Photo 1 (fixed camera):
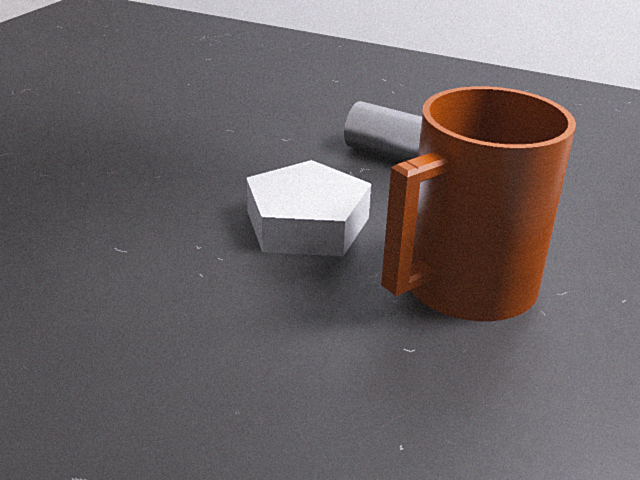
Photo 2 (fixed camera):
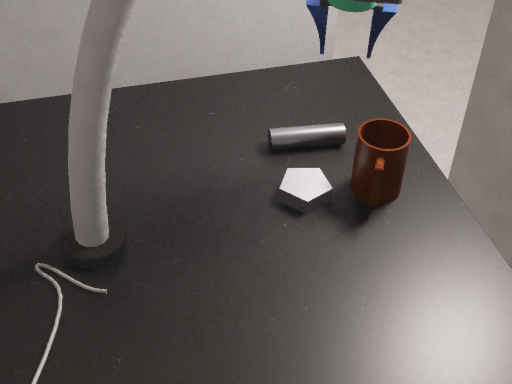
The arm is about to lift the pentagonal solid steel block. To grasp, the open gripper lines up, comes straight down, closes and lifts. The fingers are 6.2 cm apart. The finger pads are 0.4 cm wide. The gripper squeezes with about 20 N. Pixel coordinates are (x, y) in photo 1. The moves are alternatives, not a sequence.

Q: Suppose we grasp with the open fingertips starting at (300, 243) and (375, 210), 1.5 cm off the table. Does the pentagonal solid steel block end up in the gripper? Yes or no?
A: No

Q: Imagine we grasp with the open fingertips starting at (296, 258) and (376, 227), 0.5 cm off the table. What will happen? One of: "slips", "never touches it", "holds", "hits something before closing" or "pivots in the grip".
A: slips
